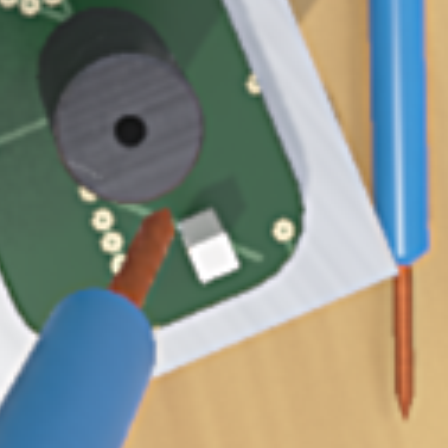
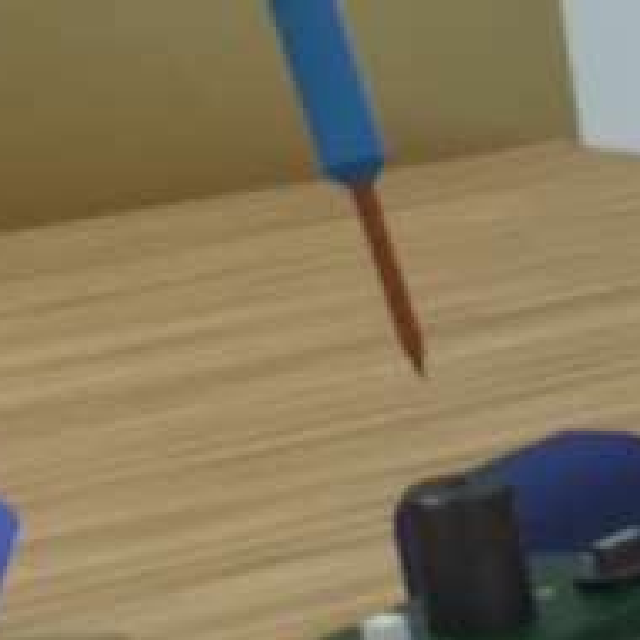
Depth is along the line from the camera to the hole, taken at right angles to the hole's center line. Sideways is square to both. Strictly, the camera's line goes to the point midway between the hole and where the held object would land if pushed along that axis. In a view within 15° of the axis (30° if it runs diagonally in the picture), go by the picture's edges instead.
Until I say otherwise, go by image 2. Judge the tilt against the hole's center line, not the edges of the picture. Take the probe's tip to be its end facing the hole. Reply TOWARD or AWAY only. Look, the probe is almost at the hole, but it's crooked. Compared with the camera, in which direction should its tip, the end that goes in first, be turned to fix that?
AWAY

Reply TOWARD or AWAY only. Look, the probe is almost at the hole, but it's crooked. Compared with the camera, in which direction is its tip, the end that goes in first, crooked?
TOWARD

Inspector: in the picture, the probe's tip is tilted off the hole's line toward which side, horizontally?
Right

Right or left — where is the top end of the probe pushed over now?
It is pushed over to the left.

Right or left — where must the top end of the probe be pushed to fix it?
It must be pushed to the right.

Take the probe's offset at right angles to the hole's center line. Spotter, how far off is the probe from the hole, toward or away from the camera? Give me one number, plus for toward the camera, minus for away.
+1.4 mm

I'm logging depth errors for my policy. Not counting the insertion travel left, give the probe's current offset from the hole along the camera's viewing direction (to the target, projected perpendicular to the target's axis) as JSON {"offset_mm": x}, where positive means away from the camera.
{"offset_mm": -1.4}

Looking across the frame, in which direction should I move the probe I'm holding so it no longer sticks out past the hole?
To the right.
